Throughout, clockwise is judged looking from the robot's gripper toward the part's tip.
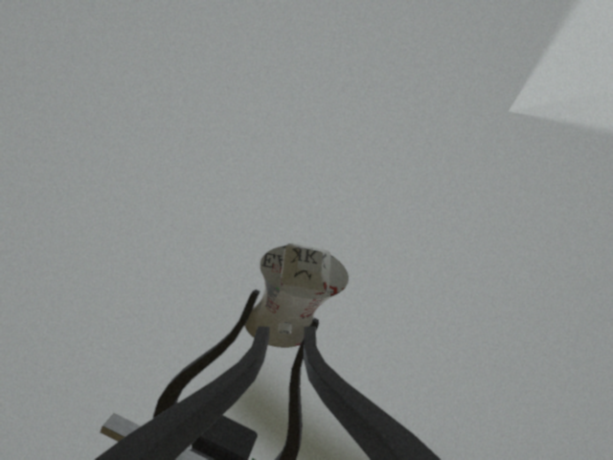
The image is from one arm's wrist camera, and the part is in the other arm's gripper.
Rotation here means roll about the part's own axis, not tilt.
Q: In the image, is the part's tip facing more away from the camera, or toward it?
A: toward
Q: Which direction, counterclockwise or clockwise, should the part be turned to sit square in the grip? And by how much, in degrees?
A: counterclockwise, 18°
